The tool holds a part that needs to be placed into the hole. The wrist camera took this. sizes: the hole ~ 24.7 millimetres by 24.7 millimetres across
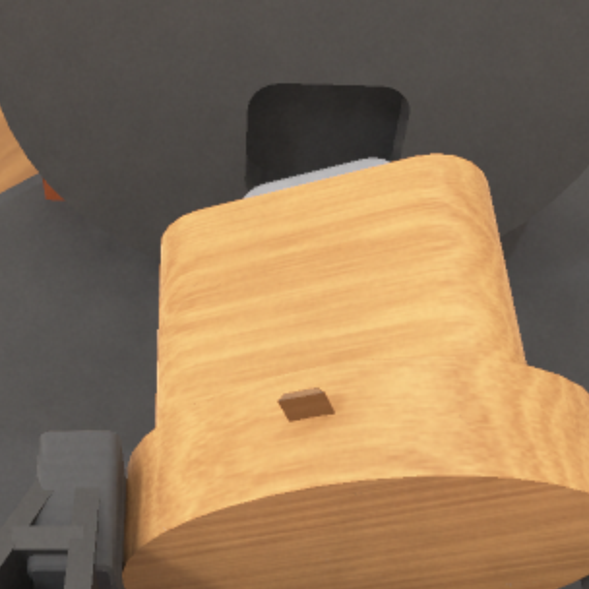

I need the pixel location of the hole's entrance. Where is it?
x=323, y=148

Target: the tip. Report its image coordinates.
x=332, y=221

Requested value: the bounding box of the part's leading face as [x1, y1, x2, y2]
[236, 151, 421, 281]

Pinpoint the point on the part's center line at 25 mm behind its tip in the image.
x=346, y=367

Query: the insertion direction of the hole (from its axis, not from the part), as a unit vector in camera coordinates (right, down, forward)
[0.05, -0.78, 0.62]

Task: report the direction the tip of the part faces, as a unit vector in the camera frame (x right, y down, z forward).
[0.00, -0.82, 0.57]

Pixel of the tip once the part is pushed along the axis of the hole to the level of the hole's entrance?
x=328, y=128

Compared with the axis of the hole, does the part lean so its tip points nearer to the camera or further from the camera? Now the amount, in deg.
4° nearer

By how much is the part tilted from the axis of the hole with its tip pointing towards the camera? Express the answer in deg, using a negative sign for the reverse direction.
+4

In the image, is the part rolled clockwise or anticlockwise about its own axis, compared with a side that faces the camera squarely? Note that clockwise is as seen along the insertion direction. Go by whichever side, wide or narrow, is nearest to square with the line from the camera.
Anticlockwise

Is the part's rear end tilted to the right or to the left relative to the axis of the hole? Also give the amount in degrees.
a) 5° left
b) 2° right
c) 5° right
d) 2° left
b

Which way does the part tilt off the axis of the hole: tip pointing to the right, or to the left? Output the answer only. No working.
Left

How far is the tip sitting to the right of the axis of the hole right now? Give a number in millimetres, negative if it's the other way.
+1

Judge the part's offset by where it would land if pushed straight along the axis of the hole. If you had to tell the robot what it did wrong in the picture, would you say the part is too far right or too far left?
I'd say it's too far right.

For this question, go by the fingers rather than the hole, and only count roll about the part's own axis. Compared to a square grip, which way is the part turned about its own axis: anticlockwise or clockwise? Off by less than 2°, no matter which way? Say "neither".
Anticlockwise

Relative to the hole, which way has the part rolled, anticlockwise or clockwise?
Anticlockwise

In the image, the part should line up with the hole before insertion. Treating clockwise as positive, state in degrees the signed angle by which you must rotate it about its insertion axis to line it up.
+20°

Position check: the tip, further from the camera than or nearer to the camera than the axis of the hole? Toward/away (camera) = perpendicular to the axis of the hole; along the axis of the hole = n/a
Nearer
